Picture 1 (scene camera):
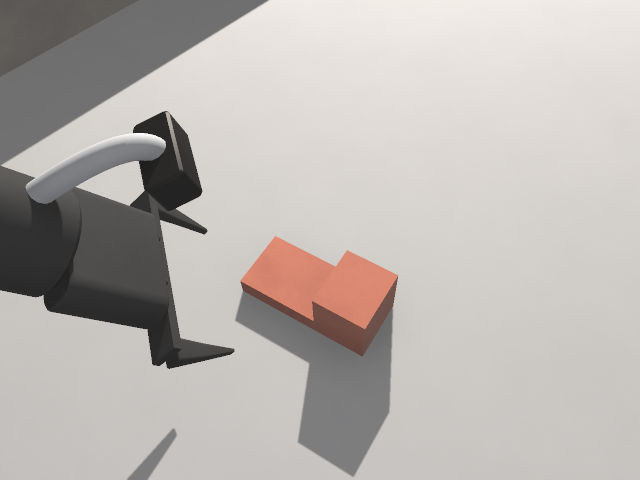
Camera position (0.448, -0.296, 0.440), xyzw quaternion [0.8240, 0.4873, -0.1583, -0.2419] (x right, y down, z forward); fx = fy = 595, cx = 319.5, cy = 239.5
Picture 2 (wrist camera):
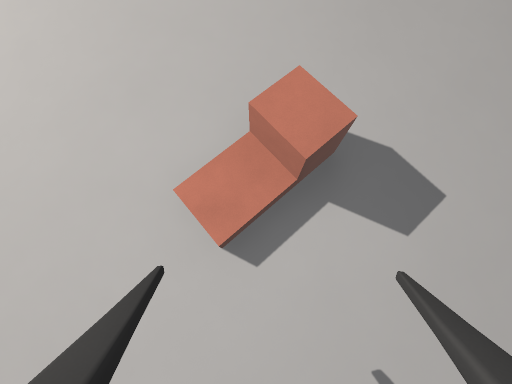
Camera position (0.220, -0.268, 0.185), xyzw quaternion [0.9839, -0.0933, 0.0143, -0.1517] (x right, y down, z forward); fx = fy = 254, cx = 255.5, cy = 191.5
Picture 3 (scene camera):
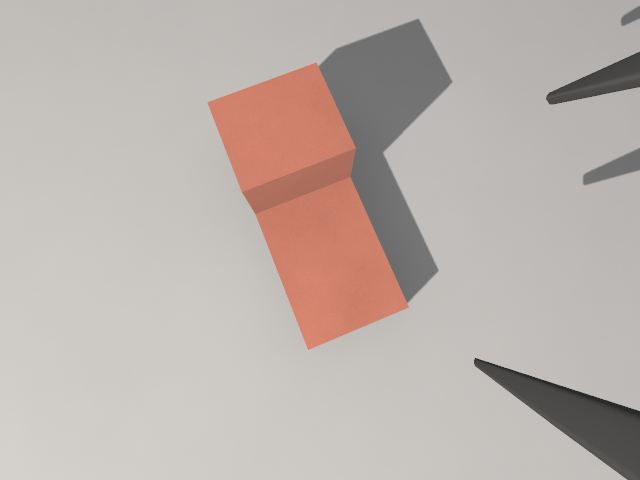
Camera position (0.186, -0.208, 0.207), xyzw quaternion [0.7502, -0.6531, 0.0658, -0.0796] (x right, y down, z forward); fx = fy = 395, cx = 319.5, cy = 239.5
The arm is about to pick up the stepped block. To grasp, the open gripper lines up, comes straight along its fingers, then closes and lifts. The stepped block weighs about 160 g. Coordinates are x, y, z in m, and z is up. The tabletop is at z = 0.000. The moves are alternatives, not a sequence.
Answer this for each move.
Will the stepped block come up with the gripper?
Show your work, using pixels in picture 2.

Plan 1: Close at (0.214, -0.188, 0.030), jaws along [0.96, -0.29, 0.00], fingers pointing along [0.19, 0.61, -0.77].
Open fingertips: (154, 145) and (298, 159)
Their height above the table: 0.030 m
Way in: a finger hits the stepped block at (304, 163).
Answer: No.

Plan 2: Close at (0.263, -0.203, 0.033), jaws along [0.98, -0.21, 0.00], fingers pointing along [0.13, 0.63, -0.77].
Open fingertips: (227, 156) and (377, 159)
Their height above the table: 0.033 m
Way in: clear.
The fingers overlap it by 0.016 m from their tips.
They meet a corner or a slope.
That's too steep for friction to hold.
Answer: No.
